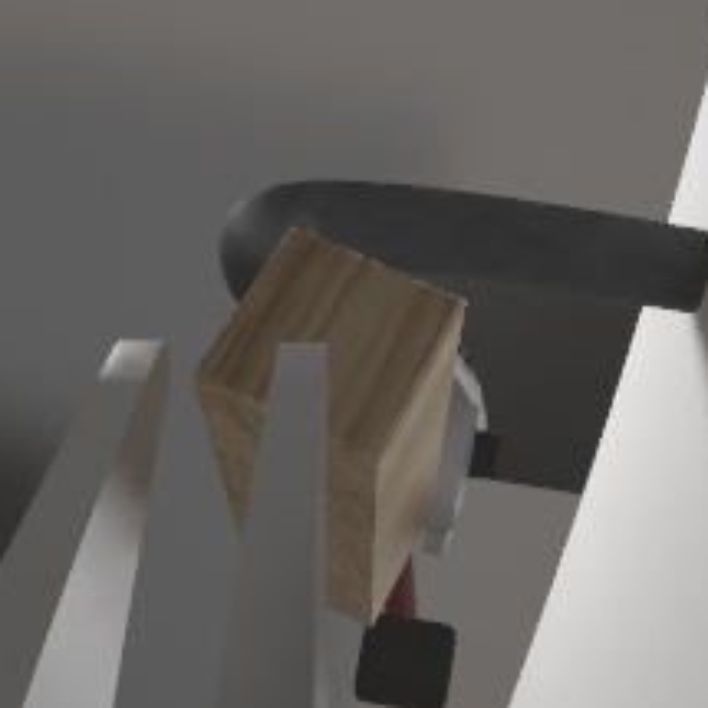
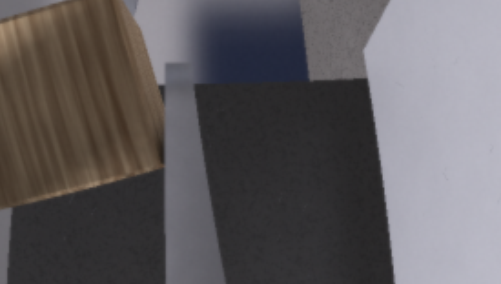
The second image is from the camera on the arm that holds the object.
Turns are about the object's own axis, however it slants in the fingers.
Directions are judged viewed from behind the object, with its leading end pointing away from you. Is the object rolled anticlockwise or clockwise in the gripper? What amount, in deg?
anticlockwise, 16 degrees
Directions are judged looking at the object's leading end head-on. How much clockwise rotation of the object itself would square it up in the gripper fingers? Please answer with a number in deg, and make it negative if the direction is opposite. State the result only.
-16
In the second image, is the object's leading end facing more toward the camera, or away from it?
away
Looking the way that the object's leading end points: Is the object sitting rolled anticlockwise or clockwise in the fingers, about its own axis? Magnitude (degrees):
anticlockwise, 16 degrees
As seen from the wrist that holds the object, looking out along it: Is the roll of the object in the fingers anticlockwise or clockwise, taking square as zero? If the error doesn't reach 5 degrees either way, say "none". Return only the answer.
anticlockwise
